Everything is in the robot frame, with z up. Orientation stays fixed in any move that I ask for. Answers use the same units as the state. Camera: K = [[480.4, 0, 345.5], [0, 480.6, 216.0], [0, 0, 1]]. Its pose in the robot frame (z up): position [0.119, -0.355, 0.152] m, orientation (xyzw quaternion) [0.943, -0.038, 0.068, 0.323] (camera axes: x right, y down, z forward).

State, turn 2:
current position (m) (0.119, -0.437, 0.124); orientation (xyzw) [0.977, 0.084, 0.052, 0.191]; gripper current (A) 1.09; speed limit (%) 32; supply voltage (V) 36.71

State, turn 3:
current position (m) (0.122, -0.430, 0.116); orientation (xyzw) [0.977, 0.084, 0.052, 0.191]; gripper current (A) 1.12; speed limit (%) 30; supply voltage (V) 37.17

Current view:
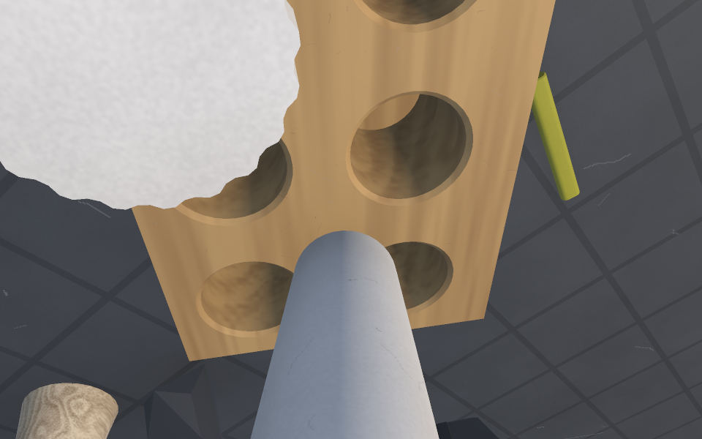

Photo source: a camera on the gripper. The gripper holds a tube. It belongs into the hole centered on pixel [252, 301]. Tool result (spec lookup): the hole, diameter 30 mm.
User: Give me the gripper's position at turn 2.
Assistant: (0.119, -0.437, 0.124)
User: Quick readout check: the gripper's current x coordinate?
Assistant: 0.122 m
